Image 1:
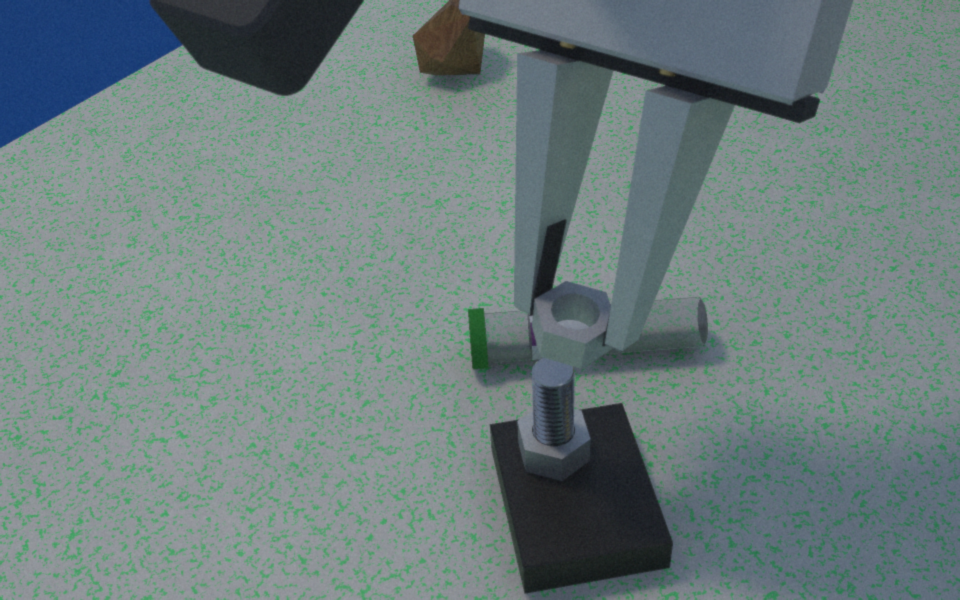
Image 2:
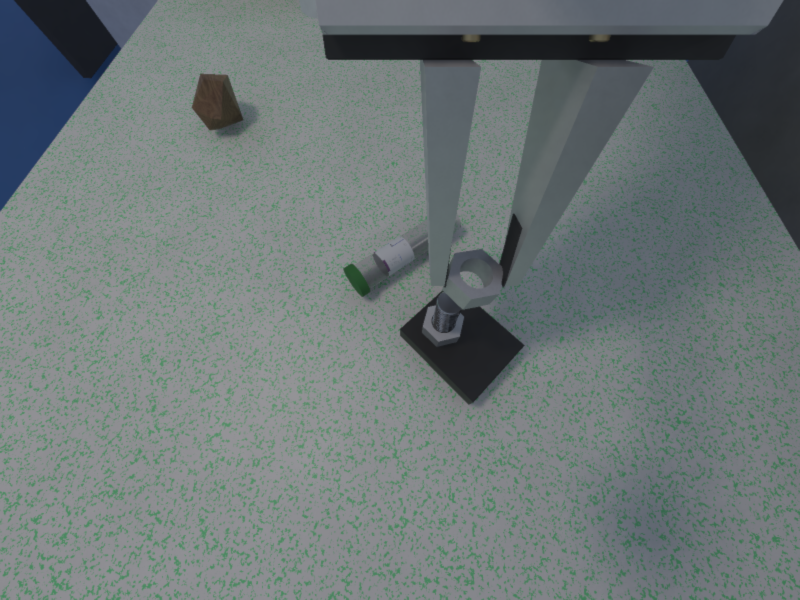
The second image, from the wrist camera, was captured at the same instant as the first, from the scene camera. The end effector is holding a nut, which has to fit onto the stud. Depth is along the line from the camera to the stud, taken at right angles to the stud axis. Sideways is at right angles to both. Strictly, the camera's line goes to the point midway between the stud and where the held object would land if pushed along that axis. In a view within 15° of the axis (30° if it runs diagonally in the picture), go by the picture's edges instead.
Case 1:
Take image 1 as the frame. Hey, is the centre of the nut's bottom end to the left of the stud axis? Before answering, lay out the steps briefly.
Lower end at (571, 337), stud at (553, 370)
Gap along the axis ≈ 19.3 mm
Pushed straight on, it lands at (571, 375)
Its miss has a component of 17.9 px to the right
Scale that way ≈ 2.74 px/mm
Offset = 17.9 / 2.74 = 6.5 mm
Answer: no
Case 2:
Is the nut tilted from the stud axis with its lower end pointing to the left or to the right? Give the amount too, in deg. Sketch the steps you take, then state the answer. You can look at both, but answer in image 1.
Lower end at (571, 337)
10 mm back along its center line: (574, 318)
If it were straight, that would be at (571, 316)
The difference has a component of 2.6 px to the right
At about 2.91 px/mm, that's 2.6 / 2.91 = 0.9 mm
Its tail end leans asin(0.9 / 10) = 5° that way, so its lower end points to the left
Answer: left, 5 degrees
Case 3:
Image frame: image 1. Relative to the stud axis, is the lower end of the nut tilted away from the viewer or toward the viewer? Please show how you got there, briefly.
Lower end at (571, 337)
10 mm back along its center line: (574, 318)
If it were straight, that would be at (571, 316)
The difference has a component of 1.4 px toward the viewer
At about 1.98 px/mm, that's 1.4 / 1.98 = 0.7 mm
Its tail end leans asin(0.7 / 10) = 4° that way, so its lower end points away from the viewer
Answer: away
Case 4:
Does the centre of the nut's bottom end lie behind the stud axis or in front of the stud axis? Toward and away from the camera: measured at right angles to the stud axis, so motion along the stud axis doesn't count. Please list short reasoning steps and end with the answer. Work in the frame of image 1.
Image 1: lower end at (571, 337), stud at (553, 370)
Image 2: lower end at (468, 285), stud at (450, 302)
Let g be the gap along the axis, d the offset away from image 1's camera, and s the offset to the right in image 1
s ≈ 6.5 mm
In image 1 it looks 11.5 mm out along the axis: 0.69 g + 0.72 d - 0.01 s = 11.5
In image 2 it looks 6.0 mm across the axis (right is positive): -0.78 d + 0.62 s = 6.0
Solving: g = 19.4 mm, d = -2.5 mm
Answer: in front
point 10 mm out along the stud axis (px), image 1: (553, 351)
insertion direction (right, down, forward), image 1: [0.05, 0.73, 0.68]
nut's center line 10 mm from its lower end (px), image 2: (474, 276)
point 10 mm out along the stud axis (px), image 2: (452, 294)
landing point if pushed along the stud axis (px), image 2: (461, 300)
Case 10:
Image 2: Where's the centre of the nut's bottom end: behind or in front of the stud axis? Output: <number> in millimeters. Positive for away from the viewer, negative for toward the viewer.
3.8
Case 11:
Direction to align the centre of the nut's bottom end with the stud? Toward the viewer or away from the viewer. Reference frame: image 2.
toward
